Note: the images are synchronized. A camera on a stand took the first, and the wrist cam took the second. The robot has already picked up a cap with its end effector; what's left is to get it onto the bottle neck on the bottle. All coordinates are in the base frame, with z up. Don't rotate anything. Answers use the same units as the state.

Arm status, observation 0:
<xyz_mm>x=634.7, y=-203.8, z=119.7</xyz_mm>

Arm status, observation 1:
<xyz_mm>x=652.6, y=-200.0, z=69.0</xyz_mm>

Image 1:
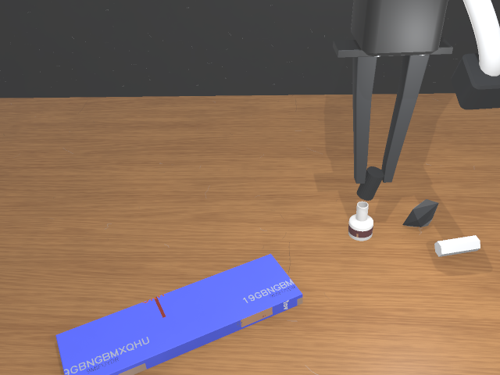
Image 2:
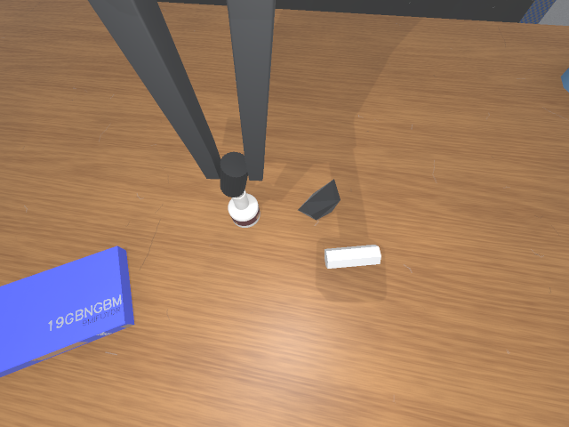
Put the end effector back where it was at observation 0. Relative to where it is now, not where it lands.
x=-17.9, y=-3.8, z=50.7
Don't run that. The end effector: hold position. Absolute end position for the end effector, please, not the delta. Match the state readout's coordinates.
x=652.6, y=-200.0, z=69.0
